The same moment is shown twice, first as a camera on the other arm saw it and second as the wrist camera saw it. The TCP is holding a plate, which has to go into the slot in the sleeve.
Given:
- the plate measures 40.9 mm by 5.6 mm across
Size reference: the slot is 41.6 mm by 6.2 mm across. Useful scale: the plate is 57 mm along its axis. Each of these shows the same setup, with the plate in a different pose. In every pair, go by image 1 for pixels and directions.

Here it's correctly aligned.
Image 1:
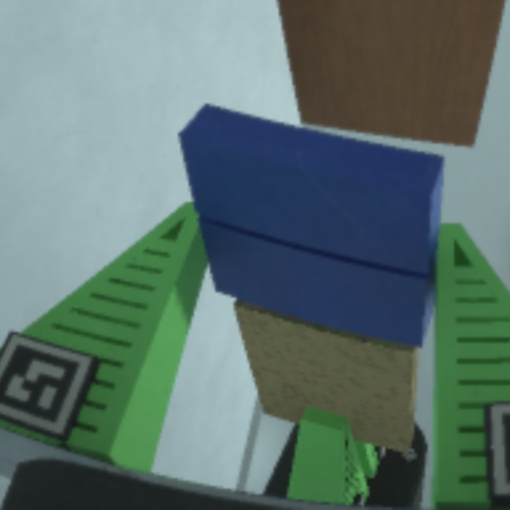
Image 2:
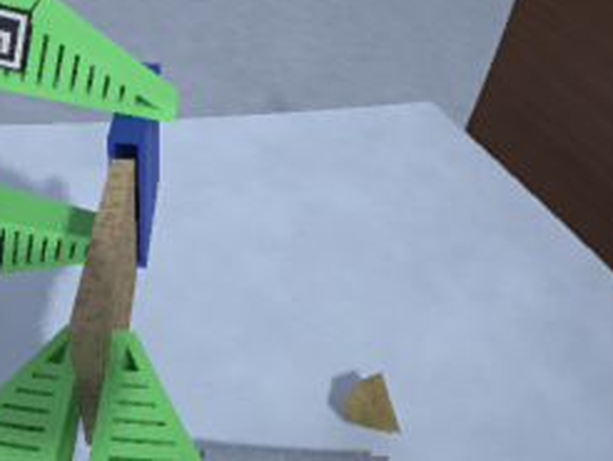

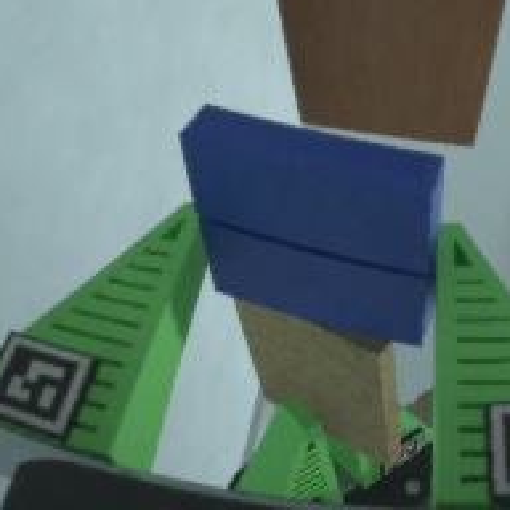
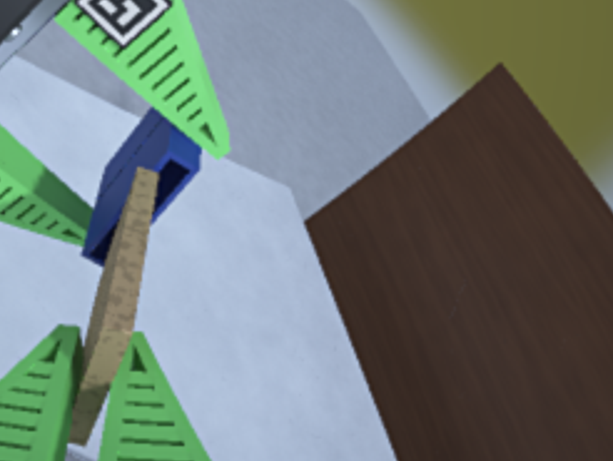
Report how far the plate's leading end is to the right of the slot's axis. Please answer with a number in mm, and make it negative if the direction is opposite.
-3.7
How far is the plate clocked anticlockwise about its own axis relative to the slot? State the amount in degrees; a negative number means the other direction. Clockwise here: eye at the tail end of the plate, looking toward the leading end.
16.7
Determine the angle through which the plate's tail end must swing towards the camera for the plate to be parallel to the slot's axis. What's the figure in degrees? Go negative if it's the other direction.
-3.3
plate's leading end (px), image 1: (304, 307)
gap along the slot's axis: 2.5 mm

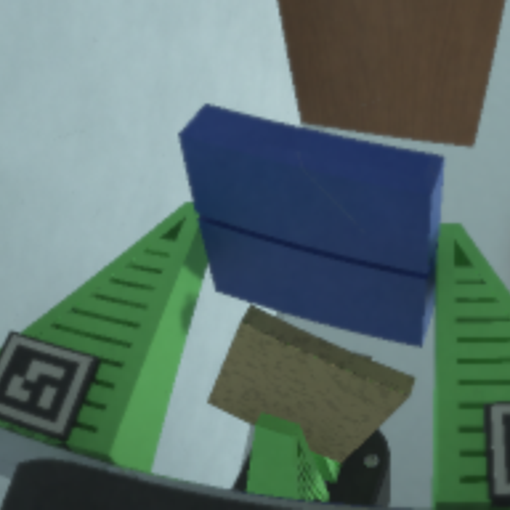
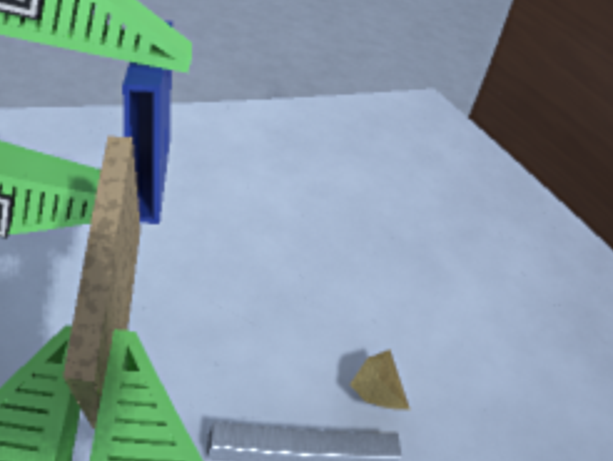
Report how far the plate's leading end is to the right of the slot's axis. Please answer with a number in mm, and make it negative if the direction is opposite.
0.4
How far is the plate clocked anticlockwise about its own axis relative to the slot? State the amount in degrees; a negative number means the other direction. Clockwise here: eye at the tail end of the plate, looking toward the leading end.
0.0
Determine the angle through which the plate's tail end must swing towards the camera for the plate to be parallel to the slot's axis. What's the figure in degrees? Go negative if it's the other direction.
7.1
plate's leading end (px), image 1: (329, 352)
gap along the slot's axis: 15.5 mm

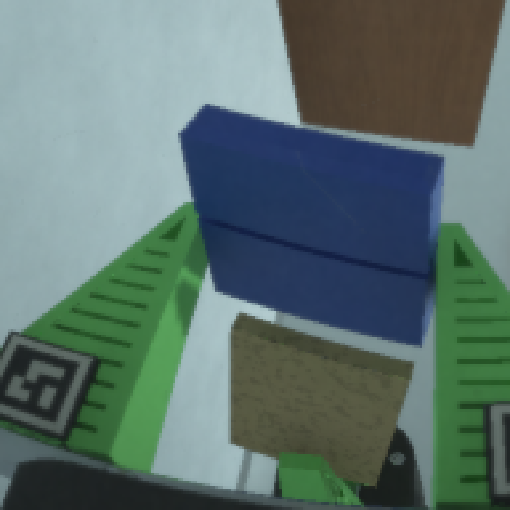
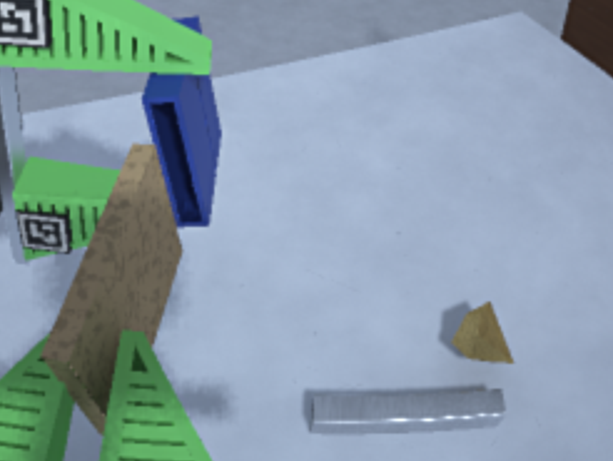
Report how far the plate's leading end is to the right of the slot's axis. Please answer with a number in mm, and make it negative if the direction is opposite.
-1.0
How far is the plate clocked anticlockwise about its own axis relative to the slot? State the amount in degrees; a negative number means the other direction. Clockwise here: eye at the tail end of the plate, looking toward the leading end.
-3.3
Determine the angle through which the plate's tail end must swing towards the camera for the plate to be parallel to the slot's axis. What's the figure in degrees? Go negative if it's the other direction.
-4.9
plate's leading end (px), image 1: (322, 347)
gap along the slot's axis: 13.6 mm
